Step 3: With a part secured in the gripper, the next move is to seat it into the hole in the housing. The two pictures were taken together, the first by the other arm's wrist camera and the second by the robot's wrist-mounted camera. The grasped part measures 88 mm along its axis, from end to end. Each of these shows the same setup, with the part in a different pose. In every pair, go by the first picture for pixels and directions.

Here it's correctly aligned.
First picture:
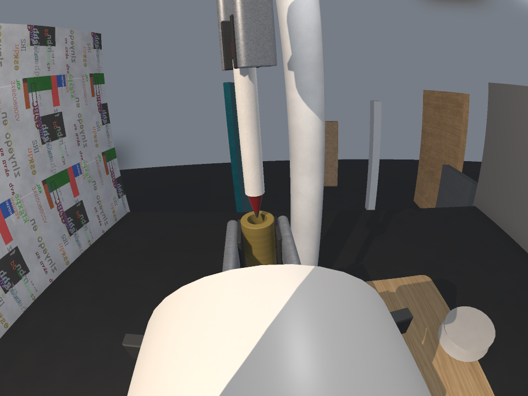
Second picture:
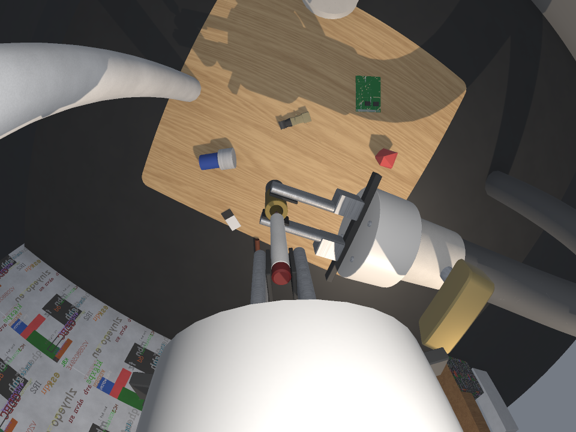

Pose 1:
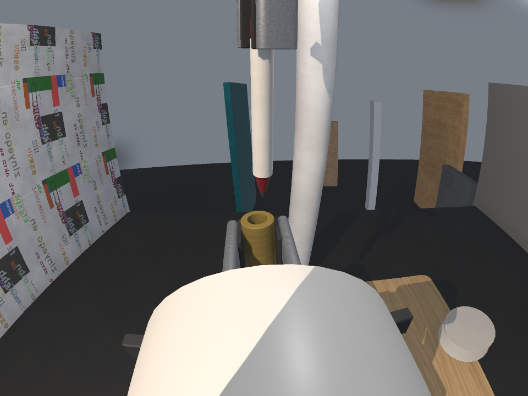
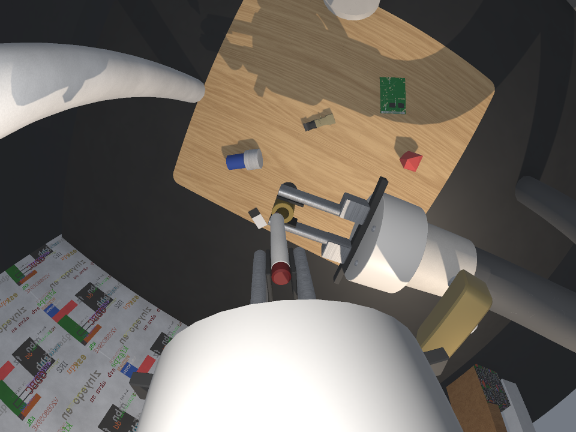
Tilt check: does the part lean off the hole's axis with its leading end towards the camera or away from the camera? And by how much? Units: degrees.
Away, 8°

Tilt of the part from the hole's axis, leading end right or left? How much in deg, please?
Left, 3°

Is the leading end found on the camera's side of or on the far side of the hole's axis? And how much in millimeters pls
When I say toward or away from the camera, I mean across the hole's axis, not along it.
Far side, 5.3 mm

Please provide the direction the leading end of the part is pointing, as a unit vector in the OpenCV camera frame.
[0.00, 0.82, 0.57]

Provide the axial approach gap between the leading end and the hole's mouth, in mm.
9.9 mm

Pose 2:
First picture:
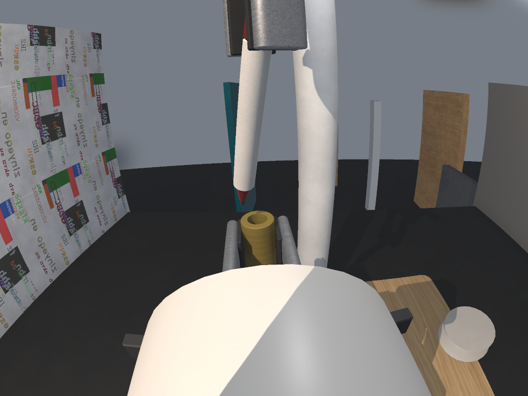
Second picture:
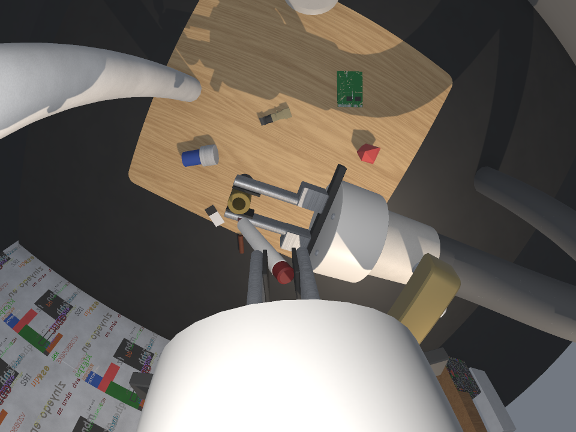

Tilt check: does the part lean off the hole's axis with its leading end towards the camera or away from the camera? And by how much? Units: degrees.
Away, 20°

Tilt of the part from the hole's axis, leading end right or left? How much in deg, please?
Left, 8°

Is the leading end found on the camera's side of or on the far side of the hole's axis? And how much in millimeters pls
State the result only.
Camera's side, 2.3 mm

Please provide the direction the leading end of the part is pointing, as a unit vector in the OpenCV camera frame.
[-0.11, 0.69, 0.71]

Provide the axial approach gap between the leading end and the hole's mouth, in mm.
10.6 mm

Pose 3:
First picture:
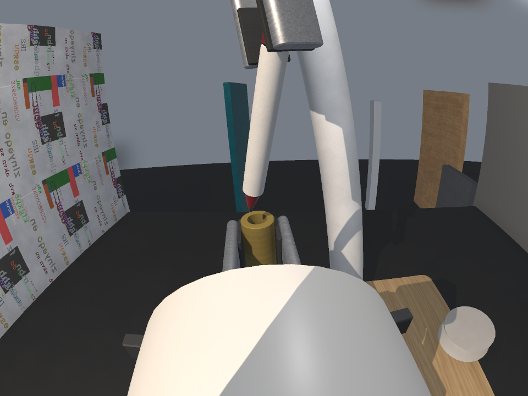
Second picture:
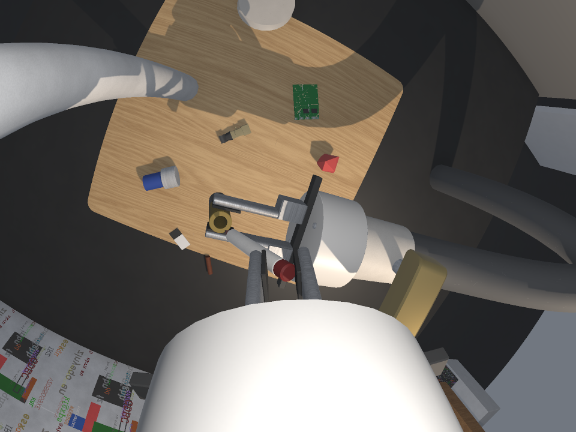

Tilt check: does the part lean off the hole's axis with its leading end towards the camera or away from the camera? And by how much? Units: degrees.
Away, 16°

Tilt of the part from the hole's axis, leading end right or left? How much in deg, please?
Left, 10°

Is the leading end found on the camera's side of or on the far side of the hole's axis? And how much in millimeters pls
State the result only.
Camera's side, 4.2 mm

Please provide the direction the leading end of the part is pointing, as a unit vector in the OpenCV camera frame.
[-0.13, 0.74, 0.66]

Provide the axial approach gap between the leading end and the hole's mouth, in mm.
7.2 mm

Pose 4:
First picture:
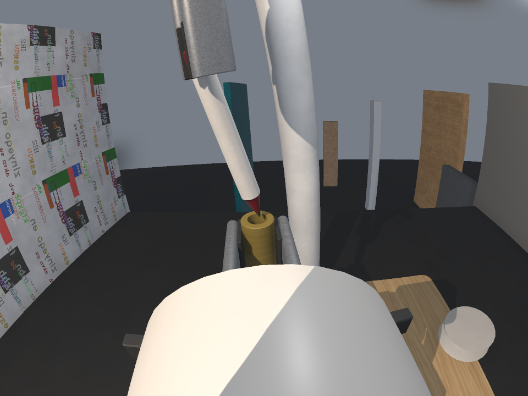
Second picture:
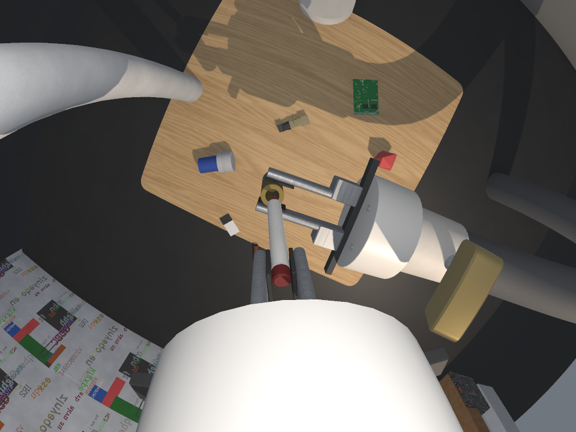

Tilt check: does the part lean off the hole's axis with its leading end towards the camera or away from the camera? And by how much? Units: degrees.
Away, 7°

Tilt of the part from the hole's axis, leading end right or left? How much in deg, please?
Right, 14°

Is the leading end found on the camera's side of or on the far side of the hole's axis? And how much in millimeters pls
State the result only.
Camera's side, 0.1 mm

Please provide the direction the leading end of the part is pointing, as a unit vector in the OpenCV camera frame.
[0.29, 0.78, 0.55]

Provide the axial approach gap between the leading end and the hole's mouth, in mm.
1.7 mm

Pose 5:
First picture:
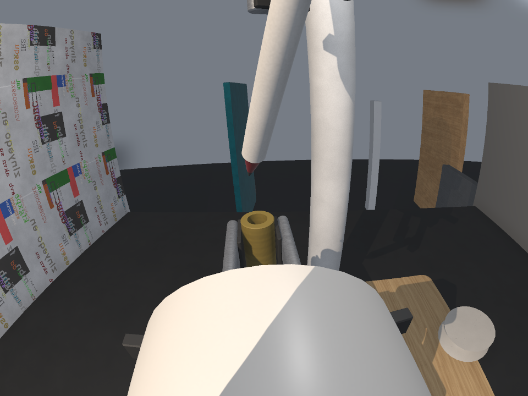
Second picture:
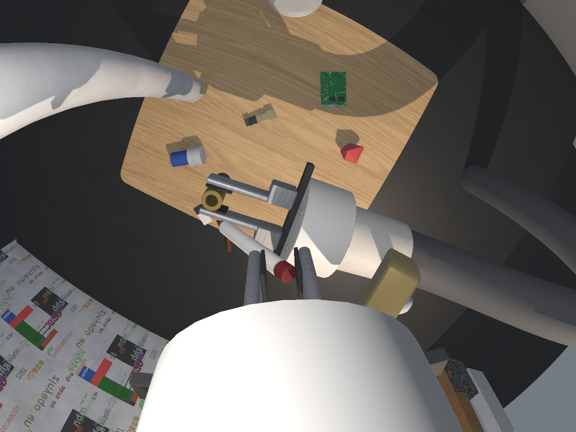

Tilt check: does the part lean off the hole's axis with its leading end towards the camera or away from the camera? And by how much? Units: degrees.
Away, 32°

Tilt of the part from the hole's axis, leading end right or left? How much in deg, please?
Left, 11°

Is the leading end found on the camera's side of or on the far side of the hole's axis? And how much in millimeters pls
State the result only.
Camera's side, 10.2 mm

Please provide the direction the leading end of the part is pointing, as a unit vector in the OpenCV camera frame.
[-0.17, 0.52, 0.84]

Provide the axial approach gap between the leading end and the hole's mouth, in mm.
29.5 mm
